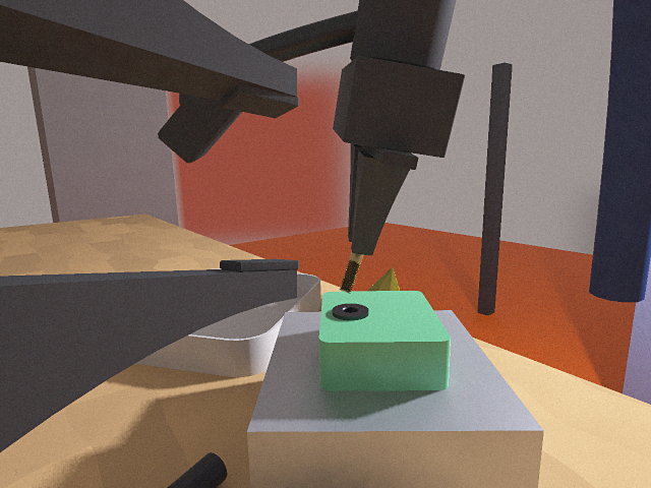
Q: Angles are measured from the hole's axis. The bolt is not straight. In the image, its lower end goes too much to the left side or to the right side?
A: left
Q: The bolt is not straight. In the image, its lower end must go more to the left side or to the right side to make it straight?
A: right
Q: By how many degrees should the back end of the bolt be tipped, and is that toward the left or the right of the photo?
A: 19°, toward the left.
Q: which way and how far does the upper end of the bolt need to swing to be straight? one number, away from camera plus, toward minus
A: -23°
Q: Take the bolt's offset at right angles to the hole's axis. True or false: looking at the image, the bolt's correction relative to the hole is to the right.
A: True
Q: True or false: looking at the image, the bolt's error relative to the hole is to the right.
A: False
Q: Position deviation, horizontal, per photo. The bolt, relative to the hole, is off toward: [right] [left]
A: Left
